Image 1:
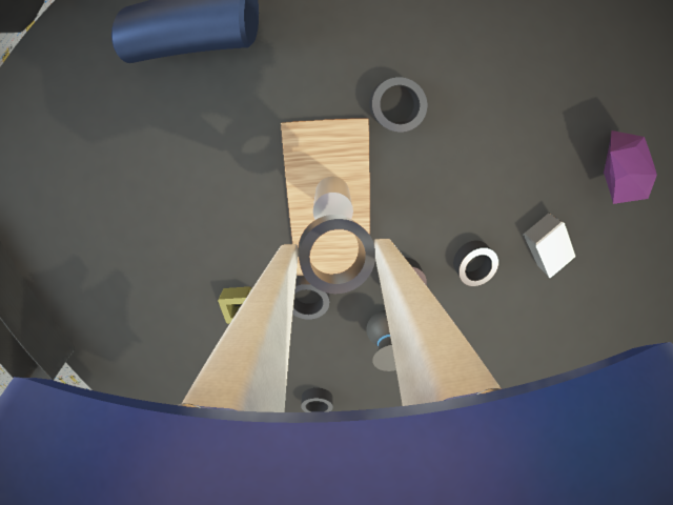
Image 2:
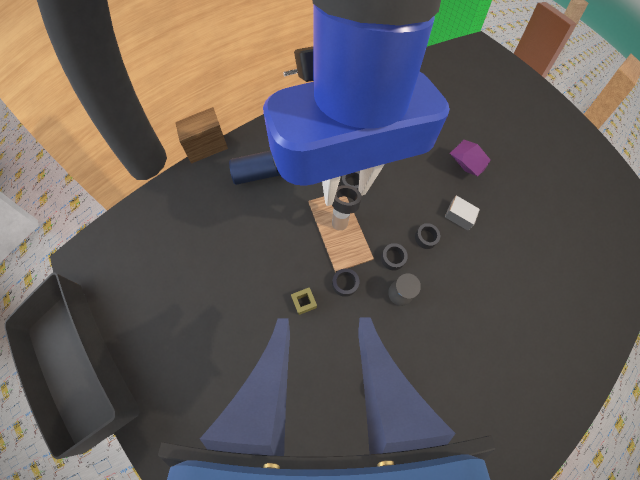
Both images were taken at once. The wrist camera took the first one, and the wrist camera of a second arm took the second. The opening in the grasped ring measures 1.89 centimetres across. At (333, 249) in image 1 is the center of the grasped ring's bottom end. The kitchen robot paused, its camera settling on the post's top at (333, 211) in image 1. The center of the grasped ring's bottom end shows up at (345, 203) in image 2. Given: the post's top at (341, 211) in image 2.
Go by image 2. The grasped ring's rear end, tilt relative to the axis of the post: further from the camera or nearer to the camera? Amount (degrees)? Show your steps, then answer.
If it were straight, the grasped ring would be seen about 30° from end-on
It's seen about 46° from end-on
Its rear end leans 46 - 30 = 16° further from the camera, so its leading end points nearer to the camera
So: 16° further
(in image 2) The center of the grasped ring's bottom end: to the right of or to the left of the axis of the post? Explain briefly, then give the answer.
Leading end at (345, 203), post at (341, 211)
Gap along the axis ≈ 24.4 mm
Pushed straight on, it lands at (343, 216)
Its miss has a component of 2.4 px to the right
Scale that way ≈ 1.01 px/mm
Offset = 2.4 / 1.01 = 2.4 mm
So: right
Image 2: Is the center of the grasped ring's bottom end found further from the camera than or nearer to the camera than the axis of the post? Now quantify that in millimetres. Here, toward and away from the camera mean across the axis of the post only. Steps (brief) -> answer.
Image 2: leading end at (345, 203), post at (341, 211)
Image 1: leading end at (333, 249), post at (333, 211)
Let g be the gap along the axis, d the offset away from image 2's camera, and s the offset to the right in image 2
s ≈ 2.3 mm
In image 2 it looks 7.3 mm out along the axis: 0.48 g + 0.88 d - 0.01 s = 7.3
In image 1 it looks 13.9 mm out along the axis: 0.36 g - 0.82 d + 0.44 s = 13.9
Solving: g = 24.4 mm, d = -5.0 mm
So: 5.0 mm nearer
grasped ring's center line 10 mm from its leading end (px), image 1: (337, 256)
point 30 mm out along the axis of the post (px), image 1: (333, 242)
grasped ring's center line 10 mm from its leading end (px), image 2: (346, 195)
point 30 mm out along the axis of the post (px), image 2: (344, 195)
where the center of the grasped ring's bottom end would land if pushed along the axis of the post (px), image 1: (332, 223)
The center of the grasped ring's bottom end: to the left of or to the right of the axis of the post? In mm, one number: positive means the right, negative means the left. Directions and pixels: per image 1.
-0.3
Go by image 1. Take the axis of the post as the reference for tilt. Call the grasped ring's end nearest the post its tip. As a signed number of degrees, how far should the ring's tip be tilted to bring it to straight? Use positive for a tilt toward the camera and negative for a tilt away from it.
+14°
